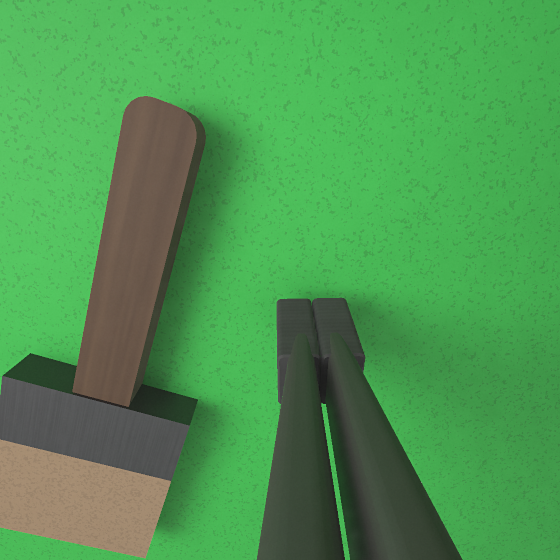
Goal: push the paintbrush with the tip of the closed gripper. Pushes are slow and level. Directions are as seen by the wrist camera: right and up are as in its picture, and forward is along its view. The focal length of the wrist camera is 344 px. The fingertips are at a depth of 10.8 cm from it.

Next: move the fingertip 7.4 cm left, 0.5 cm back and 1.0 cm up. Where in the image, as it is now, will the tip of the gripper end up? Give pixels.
(65, 288)

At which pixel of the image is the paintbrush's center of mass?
(104, 407)

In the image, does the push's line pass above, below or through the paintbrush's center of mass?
Above it

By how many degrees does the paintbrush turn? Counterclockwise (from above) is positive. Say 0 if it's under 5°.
27

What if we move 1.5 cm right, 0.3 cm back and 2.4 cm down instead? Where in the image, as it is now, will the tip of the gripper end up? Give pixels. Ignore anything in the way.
(360, 401)

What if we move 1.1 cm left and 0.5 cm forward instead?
(275, 318)

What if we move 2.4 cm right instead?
(388, 320)

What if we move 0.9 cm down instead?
(310, 349)

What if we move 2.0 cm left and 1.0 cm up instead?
(248, 289)
